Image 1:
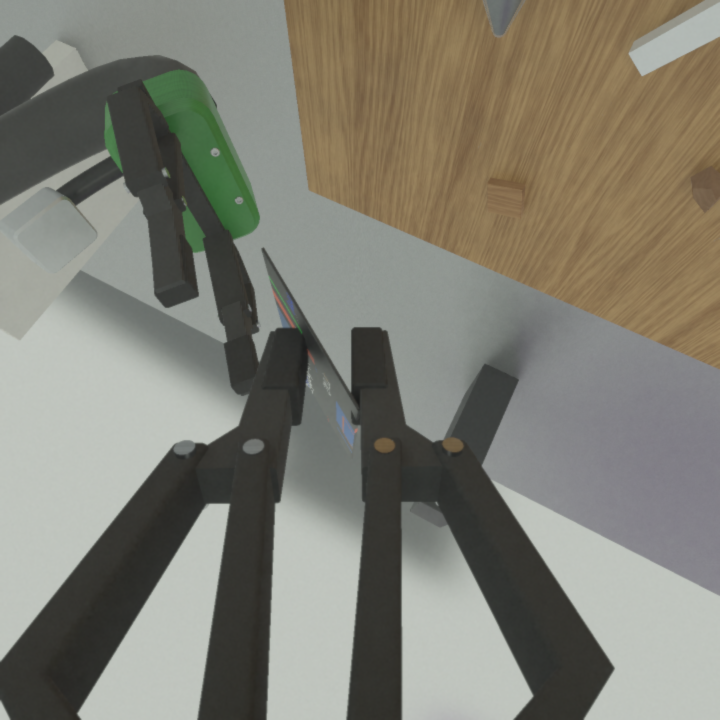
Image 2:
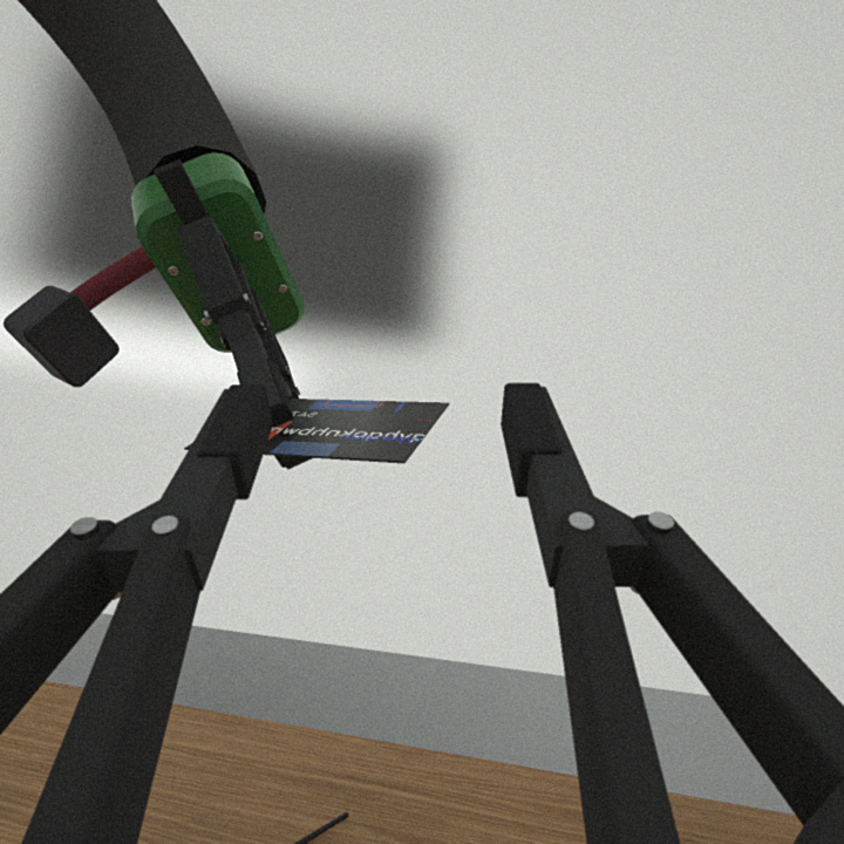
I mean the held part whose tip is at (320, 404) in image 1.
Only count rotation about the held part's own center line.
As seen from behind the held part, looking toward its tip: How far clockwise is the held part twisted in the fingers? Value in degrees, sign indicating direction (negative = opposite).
-30

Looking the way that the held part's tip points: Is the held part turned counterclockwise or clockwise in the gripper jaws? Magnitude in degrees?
30° counterclockwise

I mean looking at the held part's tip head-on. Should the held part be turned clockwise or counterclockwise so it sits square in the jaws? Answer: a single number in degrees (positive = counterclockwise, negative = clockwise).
30
